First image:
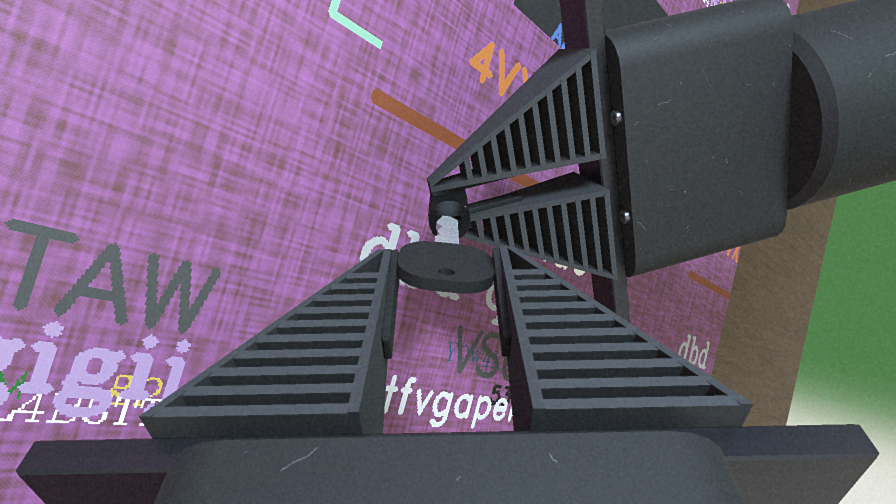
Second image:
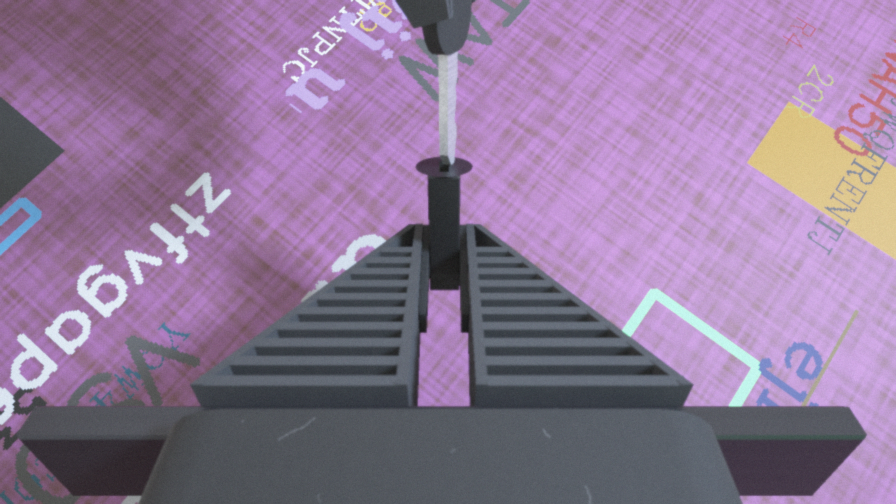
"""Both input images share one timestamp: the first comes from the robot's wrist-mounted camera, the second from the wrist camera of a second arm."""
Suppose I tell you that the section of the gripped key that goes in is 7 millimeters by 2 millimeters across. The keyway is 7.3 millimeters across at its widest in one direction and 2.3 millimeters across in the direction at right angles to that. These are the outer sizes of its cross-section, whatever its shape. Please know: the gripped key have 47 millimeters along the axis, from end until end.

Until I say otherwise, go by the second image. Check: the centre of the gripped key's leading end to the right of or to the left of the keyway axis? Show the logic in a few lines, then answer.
Leading end at [448, 162], keyway at [444, 166]
Gap along the axis ≈ 0.5 mm
Pushed straight in, it lands at [448, 164]
Its miss has a component of 4.5 px right
Scale that way ≈ 4.41 px/mm
Offset = 4.5 / 4.41 = 1.0 mm
Answer: Right

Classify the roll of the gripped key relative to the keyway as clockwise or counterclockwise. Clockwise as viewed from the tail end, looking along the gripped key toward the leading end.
Clockwise

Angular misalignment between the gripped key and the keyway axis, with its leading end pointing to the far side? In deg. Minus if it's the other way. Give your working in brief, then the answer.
If it were straight, the gripped key would be seen about 70° from end-on
It's seen about 70° from end-on
Its tail end leans 70 - 70 = 0°
Answer: 0
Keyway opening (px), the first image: [449, 221]
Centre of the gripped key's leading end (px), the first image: [445, 219]
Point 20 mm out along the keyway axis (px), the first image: [450, 244]
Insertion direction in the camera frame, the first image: [-0.01, -0.38, 0.92]
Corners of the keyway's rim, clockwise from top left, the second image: [439, 160], [449, 160], [449, 172], [438, 172]
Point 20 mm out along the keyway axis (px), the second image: [443, 75]
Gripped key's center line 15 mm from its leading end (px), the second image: [448, 96]
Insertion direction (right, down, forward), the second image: [0.00, 0.87, 0.50]
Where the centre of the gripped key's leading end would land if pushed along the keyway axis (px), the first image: [445, 218]
